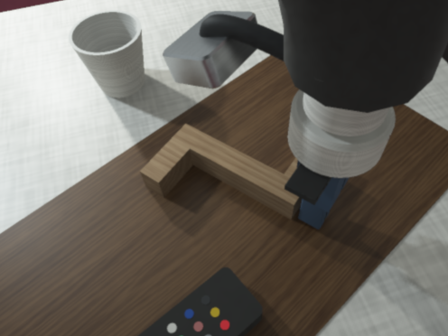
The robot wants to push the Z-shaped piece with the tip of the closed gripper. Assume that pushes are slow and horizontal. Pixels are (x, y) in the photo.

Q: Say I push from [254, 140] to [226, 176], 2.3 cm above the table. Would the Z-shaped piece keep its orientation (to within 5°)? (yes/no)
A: yes
